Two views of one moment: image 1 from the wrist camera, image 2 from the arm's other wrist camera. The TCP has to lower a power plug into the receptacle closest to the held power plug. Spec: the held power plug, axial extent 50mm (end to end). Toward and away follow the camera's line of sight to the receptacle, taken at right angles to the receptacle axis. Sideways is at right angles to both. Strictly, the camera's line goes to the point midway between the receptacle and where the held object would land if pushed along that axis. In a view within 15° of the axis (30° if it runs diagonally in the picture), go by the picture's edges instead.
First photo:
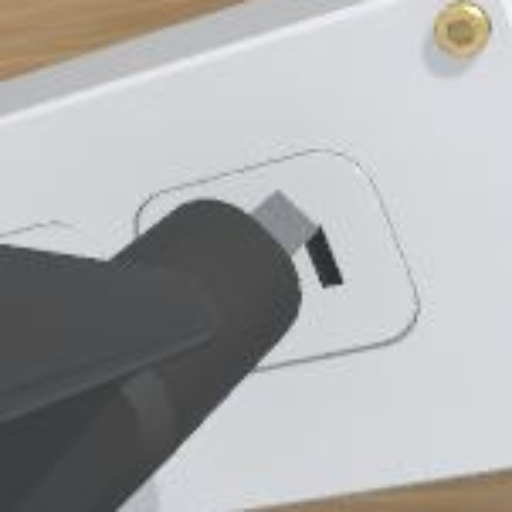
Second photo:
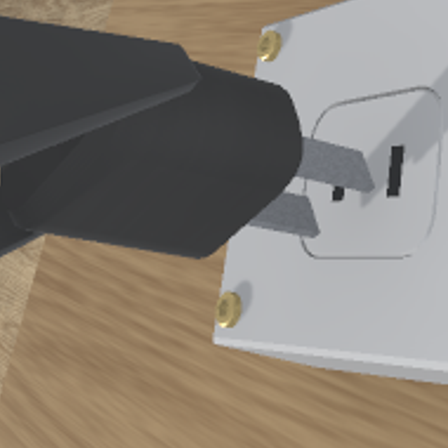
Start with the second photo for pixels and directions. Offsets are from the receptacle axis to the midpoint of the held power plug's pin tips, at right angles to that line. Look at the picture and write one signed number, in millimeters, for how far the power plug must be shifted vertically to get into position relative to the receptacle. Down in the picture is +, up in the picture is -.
-4.3 mm
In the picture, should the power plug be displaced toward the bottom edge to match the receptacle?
No
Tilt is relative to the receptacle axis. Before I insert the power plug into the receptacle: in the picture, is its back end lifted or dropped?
Dropped
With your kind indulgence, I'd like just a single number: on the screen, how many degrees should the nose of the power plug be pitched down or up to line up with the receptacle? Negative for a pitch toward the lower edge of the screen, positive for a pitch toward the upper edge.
-3°
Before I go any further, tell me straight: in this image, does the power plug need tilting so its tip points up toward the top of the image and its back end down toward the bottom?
No
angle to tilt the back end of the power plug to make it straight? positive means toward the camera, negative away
-6°
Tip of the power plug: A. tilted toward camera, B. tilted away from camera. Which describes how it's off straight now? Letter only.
B
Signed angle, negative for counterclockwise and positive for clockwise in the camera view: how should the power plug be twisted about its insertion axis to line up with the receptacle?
30°
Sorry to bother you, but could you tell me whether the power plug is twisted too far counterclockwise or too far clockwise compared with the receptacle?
Counterclockwise
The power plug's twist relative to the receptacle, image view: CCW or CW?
CCW
